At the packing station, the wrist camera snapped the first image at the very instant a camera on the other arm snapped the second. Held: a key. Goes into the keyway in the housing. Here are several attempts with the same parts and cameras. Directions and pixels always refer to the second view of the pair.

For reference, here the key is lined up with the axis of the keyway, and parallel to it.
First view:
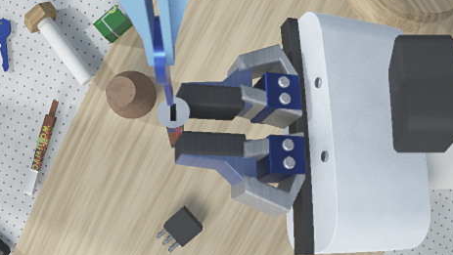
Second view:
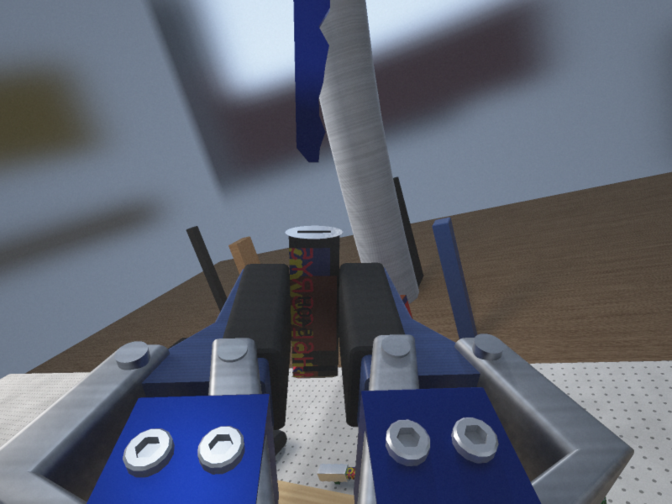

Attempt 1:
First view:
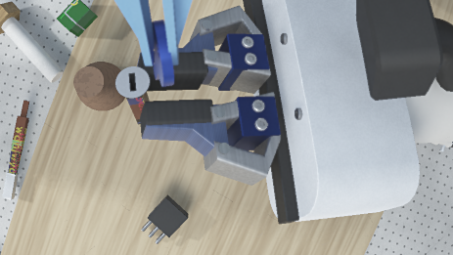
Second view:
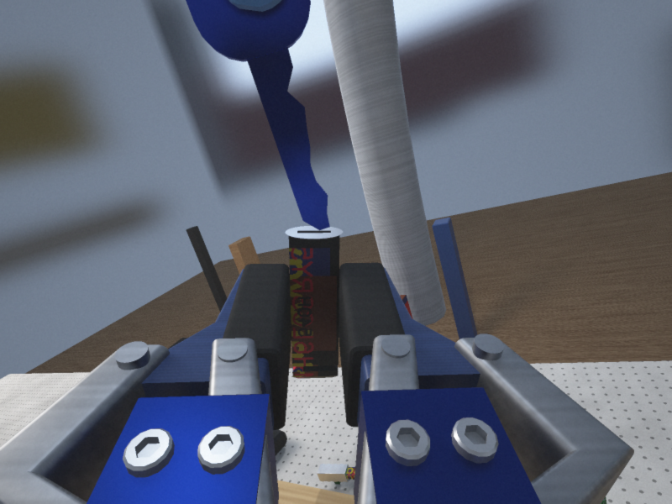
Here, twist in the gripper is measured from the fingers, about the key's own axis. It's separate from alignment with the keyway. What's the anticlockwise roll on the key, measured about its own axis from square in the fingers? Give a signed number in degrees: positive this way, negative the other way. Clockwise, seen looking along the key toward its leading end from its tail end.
+9
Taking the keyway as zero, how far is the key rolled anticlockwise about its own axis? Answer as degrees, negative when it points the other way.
+4
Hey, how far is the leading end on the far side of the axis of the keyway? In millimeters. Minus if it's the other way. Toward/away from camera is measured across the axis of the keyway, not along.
-9.8
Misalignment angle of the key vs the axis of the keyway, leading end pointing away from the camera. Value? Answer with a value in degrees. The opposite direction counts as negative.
+6

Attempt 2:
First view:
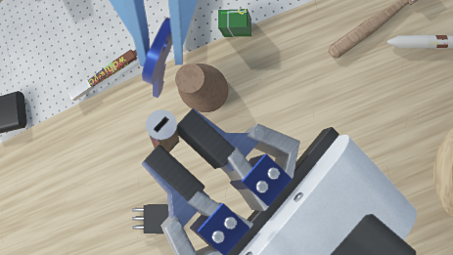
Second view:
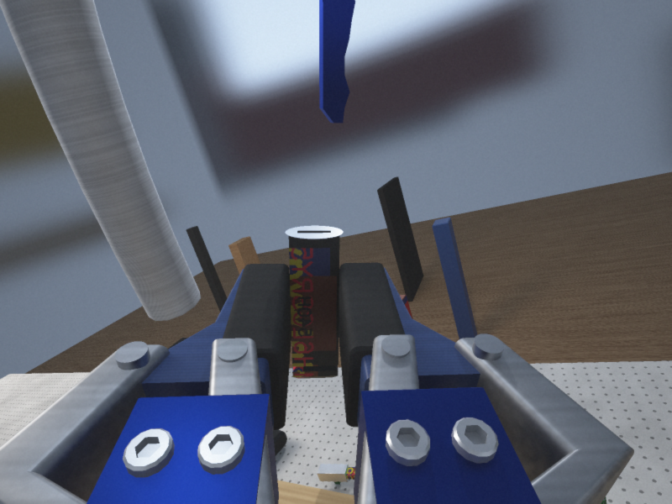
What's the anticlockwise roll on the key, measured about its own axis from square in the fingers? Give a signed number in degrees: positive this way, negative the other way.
-23
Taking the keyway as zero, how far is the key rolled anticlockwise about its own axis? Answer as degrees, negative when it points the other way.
+19
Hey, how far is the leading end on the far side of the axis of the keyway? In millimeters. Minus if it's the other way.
+3.3
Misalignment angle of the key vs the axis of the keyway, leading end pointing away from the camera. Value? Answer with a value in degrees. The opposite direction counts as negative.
+7

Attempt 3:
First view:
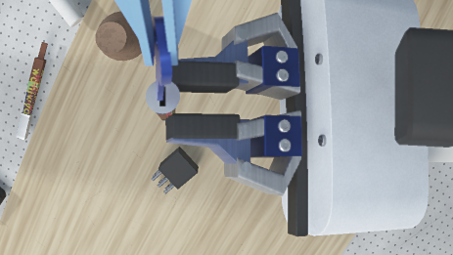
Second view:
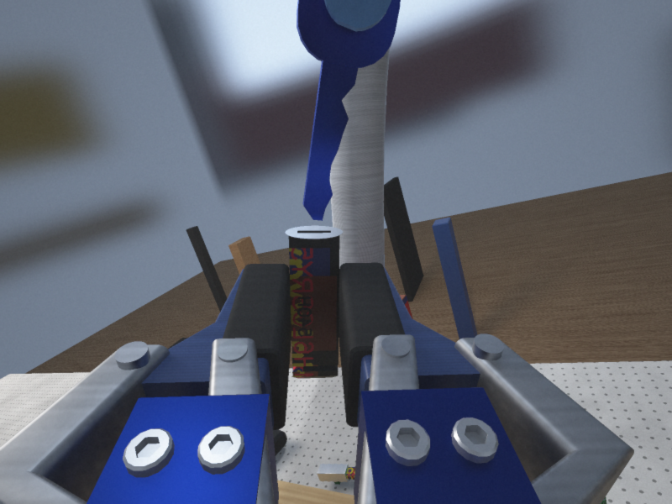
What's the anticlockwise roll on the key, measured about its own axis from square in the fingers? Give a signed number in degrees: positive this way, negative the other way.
+8
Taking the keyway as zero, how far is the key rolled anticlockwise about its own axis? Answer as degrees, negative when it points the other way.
+8
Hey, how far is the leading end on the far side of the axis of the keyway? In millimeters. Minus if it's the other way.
+1.4
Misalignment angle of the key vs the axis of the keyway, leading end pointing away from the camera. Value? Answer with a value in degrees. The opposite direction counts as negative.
+6

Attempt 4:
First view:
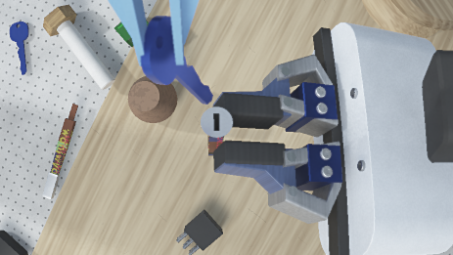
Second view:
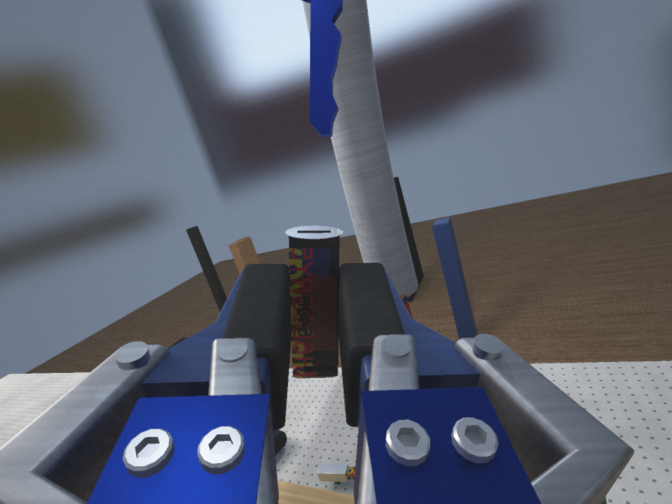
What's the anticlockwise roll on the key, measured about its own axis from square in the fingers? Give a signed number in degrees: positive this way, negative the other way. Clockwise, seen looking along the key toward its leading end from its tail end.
-16
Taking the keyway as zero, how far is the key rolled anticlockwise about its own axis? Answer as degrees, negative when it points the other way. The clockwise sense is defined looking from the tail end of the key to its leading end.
-16
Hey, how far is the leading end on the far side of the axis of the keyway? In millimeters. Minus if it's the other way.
+3.0
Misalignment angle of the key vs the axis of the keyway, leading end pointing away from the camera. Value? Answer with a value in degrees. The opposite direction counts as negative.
-20
